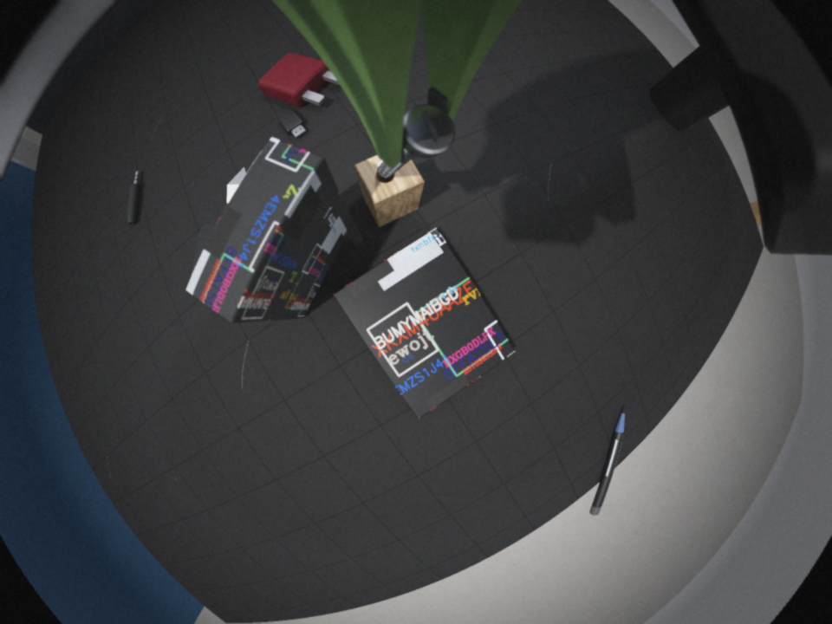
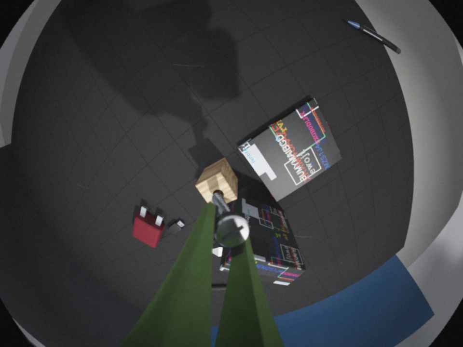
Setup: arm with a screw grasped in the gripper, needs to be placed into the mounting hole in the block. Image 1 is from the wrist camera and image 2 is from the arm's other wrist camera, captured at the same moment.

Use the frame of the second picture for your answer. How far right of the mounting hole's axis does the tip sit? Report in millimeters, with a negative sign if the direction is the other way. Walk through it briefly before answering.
Tip at (217,197), mounting hole at (218,194)
Gap along the axis ≈ 5.3 mm
Pushed straight in, it lands at (217,194)
Its miss has a component of 0.4 px left
Scale that way ≈ 1.31 px/mm
Offset = 0.4 / 1.31 = 0.3 mm
Final answer: -0.3

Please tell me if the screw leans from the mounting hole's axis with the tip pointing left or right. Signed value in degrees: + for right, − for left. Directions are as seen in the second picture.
-10

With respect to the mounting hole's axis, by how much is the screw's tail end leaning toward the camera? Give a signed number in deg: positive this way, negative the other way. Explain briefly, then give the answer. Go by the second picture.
Tip at (217,197)
50 mm back along its center line: (229,226)
If it were straight, that would be at (204,248)
The difference has a component of 22.3 px toward the camera
At about 1.49 px/mm, that's 22.3 / 1.49 = 15.0 mm
Its tail end leans asin(15.0 / 50) = 17° that way, so its tip points away from the camera
Final answer: 17
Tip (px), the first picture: (385,169)
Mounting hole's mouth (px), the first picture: (385,174)
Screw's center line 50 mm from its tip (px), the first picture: (423,133)
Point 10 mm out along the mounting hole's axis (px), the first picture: (384,164)
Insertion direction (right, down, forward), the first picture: [-0.08, 0.00, 1.00]
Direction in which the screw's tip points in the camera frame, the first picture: [-0.31, -0.25, 0.92]
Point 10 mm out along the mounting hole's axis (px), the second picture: (216,201)
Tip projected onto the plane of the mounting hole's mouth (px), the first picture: (385,174)
